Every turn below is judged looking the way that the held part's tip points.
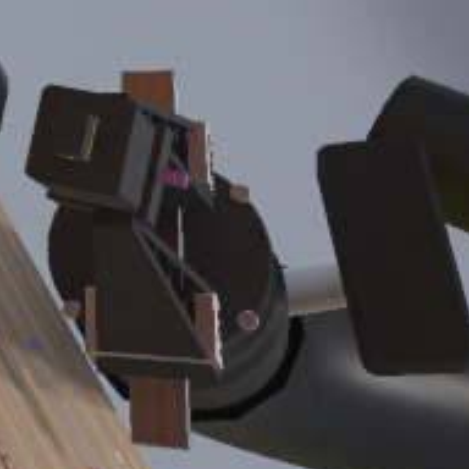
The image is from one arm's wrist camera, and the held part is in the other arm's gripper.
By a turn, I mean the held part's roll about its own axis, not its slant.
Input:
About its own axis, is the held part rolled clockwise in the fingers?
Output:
No
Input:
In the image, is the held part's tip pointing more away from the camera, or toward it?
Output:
Toward
